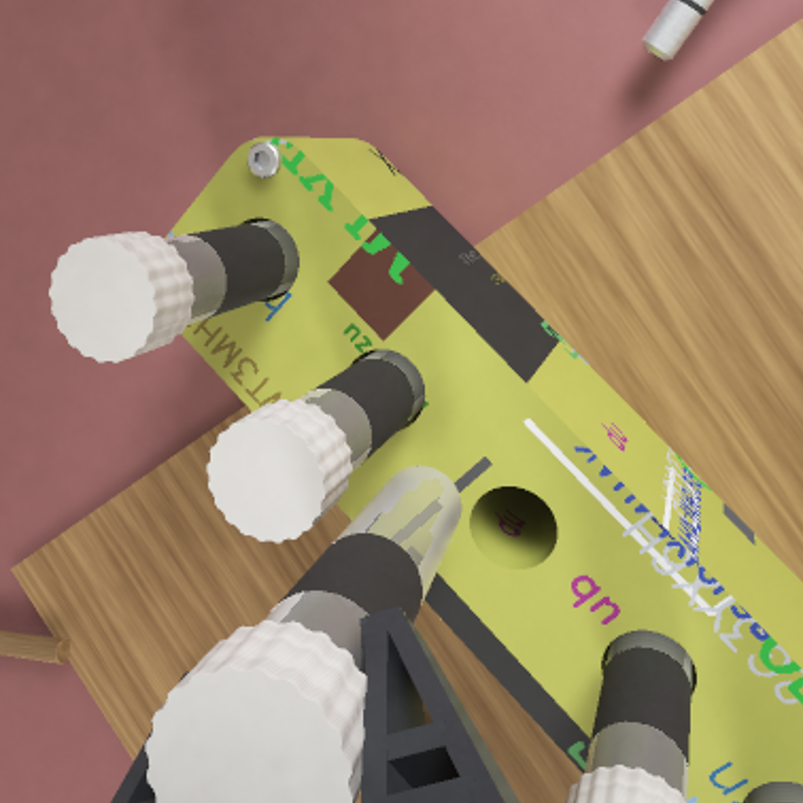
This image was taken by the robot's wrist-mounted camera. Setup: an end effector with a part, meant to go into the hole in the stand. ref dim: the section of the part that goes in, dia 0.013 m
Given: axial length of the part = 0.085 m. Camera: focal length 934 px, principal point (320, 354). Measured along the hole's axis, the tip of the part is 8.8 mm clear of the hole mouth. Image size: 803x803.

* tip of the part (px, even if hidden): (421, 504)
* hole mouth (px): (512, 528)
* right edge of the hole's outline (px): (557, 534)
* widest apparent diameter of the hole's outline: 91 px
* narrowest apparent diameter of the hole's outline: 79 px
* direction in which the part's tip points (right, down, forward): [0.26, -0.08, 0.96]
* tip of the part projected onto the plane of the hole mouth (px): (436, 486)
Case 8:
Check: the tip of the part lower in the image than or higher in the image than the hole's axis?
higher
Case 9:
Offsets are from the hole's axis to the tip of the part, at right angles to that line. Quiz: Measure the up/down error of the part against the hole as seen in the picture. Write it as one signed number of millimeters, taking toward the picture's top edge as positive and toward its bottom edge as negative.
+5.5 mm
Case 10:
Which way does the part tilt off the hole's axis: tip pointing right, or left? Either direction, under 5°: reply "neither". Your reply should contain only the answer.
left
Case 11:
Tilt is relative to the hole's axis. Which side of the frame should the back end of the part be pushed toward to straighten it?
Left
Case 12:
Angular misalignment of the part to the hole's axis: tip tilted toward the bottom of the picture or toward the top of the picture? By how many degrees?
down, 8°
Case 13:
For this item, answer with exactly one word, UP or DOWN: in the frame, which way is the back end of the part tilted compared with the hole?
UP
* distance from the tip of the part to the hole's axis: 14.3 mm
